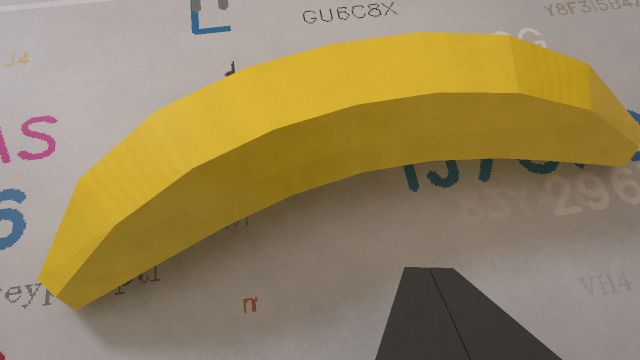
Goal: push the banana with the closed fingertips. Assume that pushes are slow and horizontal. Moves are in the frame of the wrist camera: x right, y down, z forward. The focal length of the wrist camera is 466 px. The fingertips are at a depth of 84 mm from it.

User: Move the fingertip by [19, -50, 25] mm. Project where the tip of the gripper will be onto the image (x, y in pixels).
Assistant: [477, 60]

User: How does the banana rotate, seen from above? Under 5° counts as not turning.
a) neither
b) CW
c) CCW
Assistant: c

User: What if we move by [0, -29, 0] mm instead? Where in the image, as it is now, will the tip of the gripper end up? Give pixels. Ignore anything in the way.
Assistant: [421, 143]

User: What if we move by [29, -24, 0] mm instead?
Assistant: [583, 167]
